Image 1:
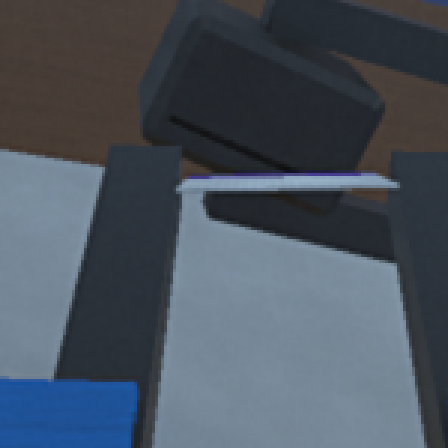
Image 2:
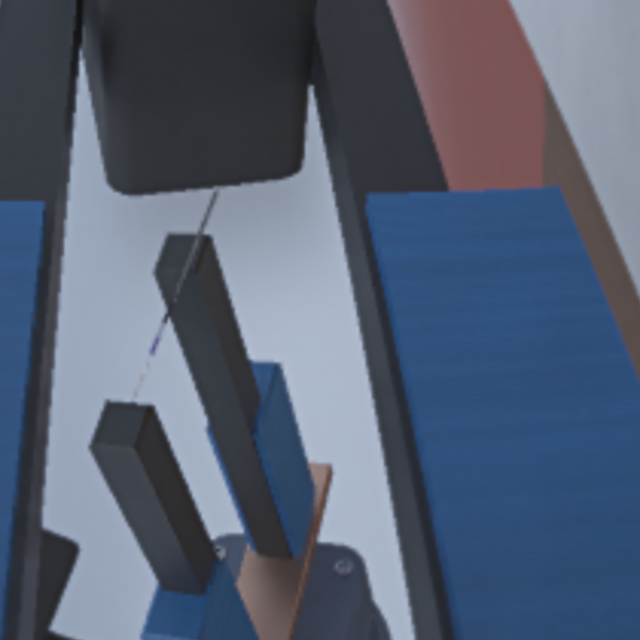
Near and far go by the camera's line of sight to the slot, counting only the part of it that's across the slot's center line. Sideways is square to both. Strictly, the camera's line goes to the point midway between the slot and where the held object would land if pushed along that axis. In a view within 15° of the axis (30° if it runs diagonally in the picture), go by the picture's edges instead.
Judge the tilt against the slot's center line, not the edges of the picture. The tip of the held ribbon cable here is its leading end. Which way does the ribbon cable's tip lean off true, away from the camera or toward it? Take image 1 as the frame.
Away
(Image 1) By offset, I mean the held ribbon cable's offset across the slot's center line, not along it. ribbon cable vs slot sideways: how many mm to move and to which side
4.7 mm, left
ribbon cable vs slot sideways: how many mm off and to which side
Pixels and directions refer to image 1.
4.7 mm, right
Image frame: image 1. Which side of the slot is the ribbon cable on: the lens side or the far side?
the lens side
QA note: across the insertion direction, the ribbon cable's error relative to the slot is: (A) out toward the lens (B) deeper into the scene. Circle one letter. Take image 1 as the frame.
A
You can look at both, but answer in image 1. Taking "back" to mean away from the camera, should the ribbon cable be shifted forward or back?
back
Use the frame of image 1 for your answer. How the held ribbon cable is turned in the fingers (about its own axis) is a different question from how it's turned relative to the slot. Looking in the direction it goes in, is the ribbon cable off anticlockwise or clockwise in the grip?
anticlockwise
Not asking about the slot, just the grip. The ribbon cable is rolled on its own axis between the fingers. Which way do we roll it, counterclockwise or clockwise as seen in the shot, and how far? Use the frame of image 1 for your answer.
Clockwise, 2°
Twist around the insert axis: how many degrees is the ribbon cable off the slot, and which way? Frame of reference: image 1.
26°, counterclockwise
